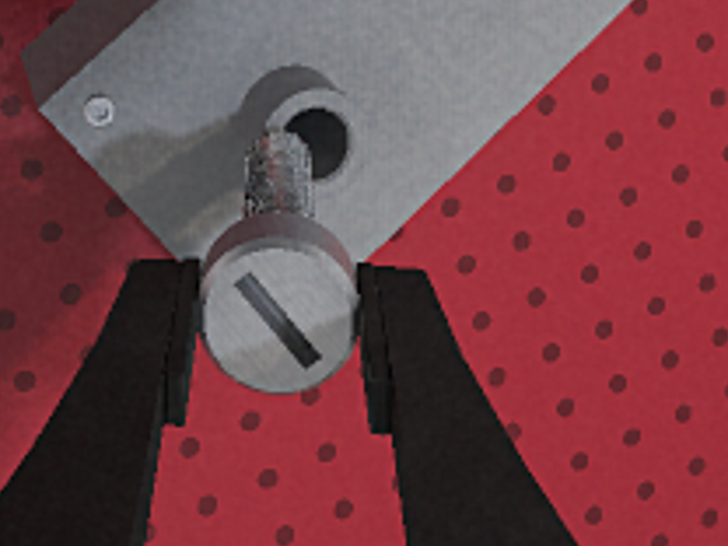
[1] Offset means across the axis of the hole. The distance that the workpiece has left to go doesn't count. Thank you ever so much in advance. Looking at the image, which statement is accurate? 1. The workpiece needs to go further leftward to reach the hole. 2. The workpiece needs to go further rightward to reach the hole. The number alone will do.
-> 2
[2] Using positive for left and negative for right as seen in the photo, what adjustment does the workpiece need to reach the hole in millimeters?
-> -6 mm
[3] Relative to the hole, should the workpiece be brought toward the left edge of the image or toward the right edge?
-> It should be brought toward the right edge.
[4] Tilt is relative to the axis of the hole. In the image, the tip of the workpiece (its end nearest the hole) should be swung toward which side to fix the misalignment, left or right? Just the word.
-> left
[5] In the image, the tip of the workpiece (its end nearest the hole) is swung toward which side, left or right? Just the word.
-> right
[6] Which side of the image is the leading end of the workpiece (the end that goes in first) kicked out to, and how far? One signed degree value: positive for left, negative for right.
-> -17°
